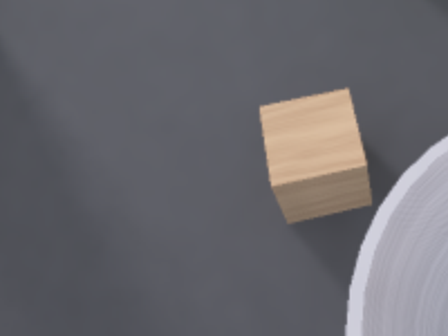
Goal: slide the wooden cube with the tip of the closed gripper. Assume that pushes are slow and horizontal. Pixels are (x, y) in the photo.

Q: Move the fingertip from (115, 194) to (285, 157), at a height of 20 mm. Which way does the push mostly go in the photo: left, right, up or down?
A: right

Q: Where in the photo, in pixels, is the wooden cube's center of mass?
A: (317, 157)

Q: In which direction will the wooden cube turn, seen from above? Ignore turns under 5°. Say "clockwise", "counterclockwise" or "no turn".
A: no turn
